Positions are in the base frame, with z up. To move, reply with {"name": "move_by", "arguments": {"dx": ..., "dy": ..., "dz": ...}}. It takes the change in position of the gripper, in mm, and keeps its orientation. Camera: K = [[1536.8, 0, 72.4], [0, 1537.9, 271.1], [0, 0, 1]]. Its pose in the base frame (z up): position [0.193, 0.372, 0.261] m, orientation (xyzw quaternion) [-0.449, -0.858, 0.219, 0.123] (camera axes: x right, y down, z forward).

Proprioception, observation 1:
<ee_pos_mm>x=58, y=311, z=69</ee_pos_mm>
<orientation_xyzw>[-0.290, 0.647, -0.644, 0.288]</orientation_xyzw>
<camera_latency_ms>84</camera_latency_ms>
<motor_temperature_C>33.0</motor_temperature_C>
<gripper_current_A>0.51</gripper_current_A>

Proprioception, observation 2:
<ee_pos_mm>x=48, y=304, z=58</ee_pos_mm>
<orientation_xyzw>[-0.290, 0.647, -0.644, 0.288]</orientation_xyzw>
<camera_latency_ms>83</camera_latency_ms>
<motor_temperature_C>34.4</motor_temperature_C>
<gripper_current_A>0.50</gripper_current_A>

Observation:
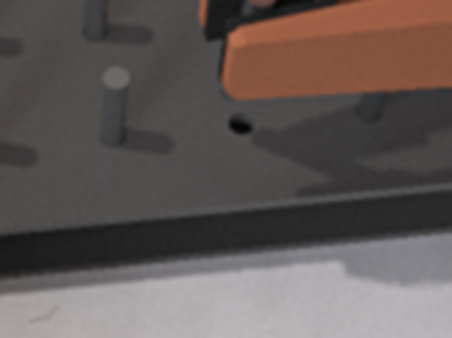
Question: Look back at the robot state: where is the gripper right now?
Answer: x=48, y=304, z=58
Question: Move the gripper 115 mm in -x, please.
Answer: {"name": "move_by", "arguments": {"dx": -115, "dy": 0, "dz": 0}}
